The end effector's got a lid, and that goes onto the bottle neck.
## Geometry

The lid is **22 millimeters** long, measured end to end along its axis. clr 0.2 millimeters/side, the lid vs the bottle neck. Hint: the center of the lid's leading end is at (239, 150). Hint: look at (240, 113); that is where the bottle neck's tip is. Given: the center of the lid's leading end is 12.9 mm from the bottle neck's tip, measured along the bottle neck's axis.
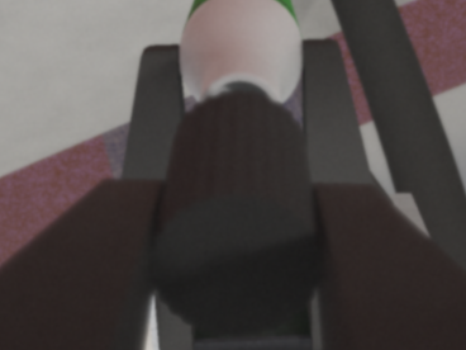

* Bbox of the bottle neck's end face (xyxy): [197, 73, 282, 153]
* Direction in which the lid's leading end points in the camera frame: [-0.01, -0.37, 0.93]
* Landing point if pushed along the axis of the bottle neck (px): (240, 113)
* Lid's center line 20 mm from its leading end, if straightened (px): (237, 232)

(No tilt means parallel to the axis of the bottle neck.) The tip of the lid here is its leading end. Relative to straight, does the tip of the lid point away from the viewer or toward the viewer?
toward

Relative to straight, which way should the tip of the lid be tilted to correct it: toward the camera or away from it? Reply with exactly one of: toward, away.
away

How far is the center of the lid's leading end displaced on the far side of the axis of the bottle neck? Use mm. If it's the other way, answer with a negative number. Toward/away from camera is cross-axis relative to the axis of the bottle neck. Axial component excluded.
0.0

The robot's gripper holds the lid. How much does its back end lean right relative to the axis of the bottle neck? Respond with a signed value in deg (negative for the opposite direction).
0
